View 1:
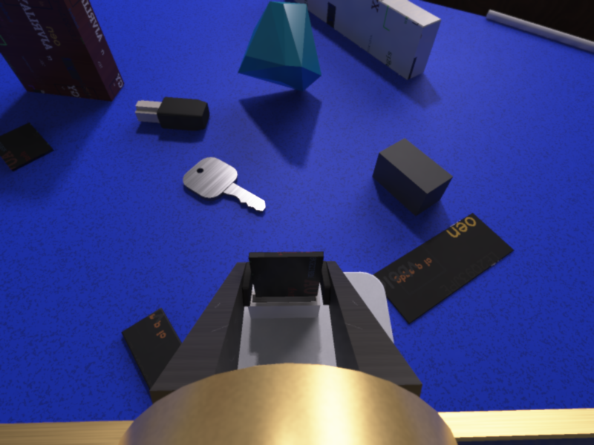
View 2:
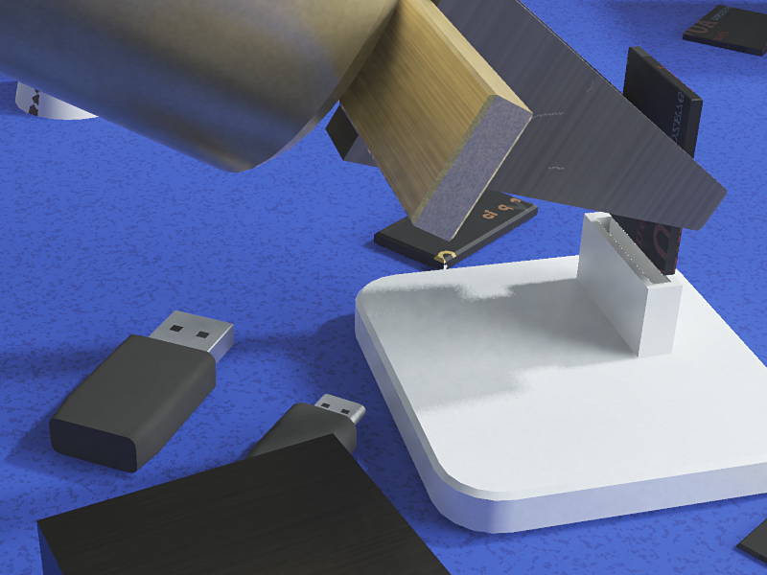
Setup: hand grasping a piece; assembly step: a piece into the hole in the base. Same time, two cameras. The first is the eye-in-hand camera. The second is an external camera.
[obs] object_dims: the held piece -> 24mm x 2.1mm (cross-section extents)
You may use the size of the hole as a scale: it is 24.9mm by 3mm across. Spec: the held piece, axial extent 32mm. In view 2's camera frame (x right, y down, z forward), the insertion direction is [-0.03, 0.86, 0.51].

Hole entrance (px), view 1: (284, 298)
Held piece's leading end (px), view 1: (286, 294)
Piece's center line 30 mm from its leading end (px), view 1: (286, 257)
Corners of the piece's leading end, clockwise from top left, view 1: (255, 292), (317, 291), (317, 296), (255, 297)
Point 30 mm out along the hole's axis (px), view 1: (283, 262)
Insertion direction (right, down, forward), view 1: [-0.02, 0.56, 0.83]
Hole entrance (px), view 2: (631, 247)
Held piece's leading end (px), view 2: (639, 242)
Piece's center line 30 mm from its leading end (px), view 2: (662, 82)
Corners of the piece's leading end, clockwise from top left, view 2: (606, 212), (617, 211), (674, 275), (663, 276)
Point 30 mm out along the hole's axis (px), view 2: (653, 89)
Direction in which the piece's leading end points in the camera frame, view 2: [-0.03, 0.86, 0.51]
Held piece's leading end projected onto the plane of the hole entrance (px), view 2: (638, 249)
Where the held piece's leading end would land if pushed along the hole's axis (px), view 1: (286, 296)

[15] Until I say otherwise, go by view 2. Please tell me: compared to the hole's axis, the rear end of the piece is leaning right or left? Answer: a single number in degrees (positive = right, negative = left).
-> 0.0

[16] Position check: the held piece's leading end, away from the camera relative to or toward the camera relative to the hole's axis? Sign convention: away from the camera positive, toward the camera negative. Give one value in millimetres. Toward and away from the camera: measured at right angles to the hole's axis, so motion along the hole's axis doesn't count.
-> -0.5
